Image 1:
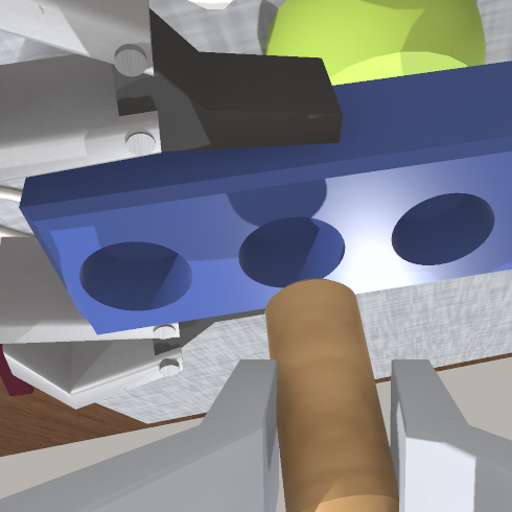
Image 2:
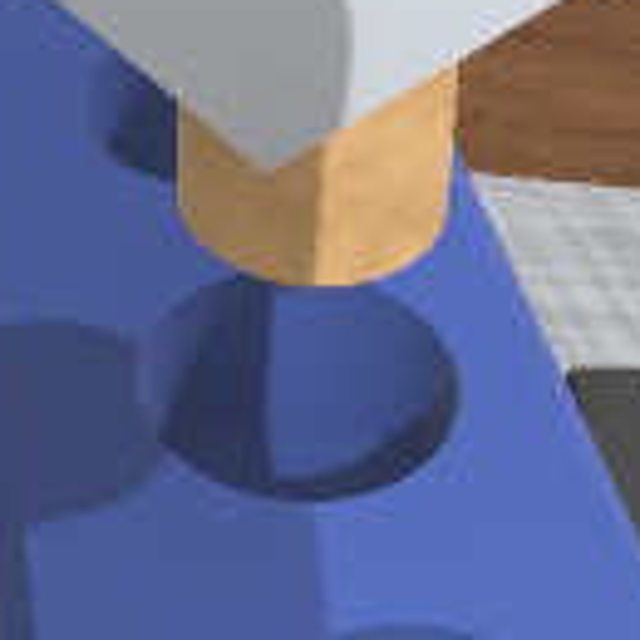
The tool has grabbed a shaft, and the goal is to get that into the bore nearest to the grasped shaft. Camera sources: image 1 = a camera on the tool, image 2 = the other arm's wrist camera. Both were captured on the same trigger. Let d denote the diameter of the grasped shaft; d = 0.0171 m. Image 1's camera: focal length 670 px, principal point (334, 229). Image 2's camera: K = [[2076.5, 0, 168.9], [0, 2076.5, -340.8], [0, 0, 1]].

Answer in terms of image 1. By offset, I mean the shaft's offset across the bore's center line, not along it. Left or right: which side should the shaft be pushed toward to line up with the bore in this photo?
left
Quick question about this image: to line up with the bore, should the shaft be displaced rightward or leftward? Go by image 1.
It should be displaced leftward.
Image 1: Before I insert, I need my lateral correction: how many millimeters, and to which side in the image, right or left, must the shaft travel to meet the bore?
2.0 mm, left
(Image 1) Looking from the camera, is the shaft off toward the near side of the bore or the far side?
Far side
